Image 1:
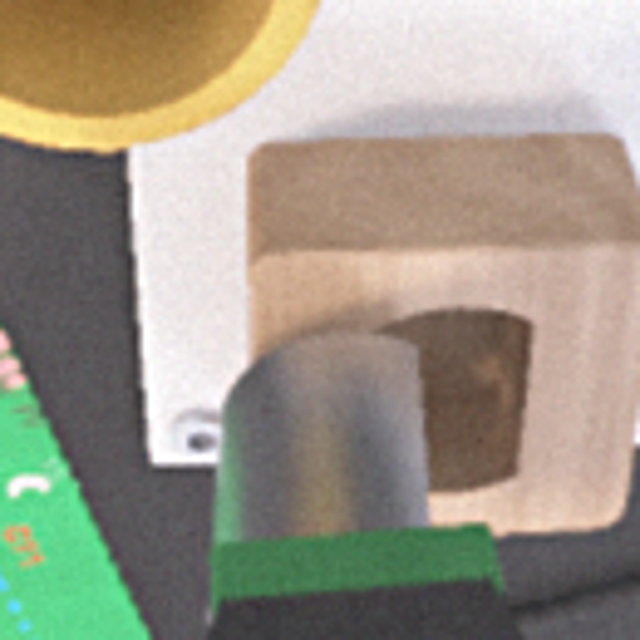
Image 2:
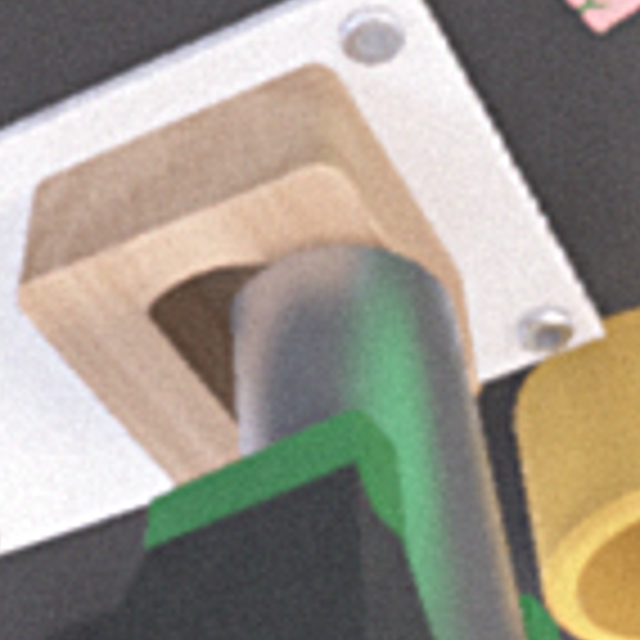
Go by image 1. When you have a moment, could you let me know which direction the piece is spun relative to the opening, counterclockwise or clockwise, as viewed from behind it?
Counterclockwise
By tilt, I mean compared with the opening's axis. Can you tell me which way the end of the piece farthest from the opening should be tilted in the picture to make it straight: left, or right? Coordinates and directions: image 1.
Right
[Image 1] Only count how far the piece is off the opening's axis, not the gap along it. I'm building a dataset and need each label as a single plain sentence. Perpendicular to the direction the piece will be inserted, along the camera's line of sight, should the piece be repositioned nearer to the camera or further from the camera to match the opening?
It should be repositioned further from the camera.
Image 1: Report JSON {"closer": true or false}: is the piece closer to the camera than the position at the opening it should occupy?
{"closer": true}
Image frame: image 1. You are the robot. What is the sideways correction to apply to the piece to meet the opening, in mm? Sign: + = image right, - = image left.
+10 mm
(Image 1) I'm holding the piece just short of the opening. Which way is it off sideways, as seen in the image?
Left.
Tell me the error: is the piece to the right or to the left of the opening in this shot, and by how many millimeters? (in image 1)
To the left, 10 millimeters
